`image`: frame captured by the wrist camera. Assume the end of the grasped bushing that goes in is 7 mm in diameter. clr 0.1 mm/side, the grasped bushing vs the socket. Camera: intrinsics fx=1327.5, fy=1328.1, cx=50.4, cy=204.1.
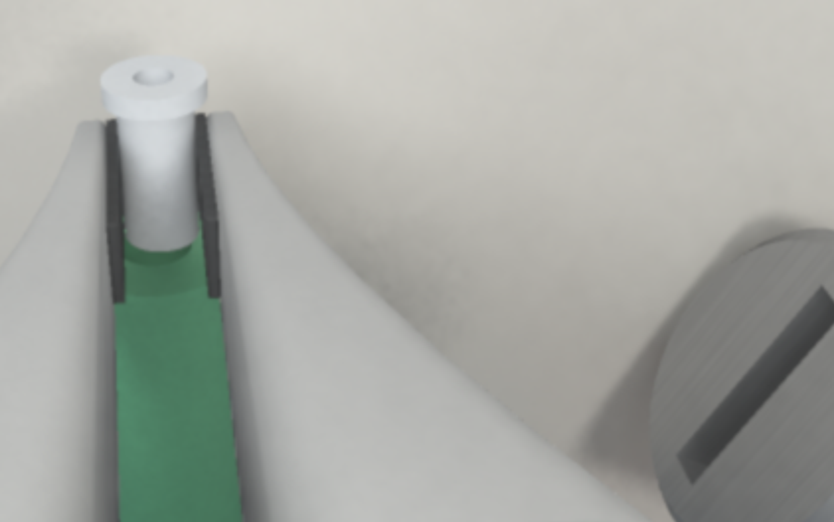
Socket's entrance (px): (154, 244)
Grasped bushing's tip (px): (162, 231)
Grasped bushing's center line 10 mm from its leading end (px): (156, 137)
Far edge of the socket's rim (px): (153, 223)
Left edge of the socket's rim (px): (116, 246)
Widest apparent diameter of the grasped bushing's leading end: 73 px
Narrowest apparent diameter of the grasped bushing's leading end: 38 px
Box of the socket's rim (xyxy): [116, 223, 192, 265]
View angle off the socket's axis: 56°
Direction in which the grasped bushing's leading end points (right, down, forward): [0.09, 0.86, 0.50]
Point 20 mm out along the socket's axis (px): (142, 56)
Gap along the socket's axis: 1.9 mm
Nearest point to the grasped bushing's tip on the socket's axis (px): (153, 227)
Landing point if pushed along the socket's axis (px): (163, 248)
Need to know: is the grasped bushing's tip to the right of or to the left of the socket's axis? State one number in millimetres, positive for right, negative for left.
0.8
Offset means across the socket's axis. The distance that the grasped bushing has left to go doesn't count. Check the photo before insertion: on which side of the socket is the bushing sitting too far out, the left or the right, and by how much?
The right, 0.8 mm
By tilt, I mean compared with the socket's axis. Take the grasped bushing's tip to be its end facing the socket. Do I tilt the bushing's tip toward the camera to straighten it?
No.
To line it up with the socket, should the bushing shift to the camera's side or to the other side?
the other side
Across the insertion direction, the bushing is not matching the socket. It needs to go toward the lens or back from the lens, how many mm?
Back from the lens, 0.8 mm.
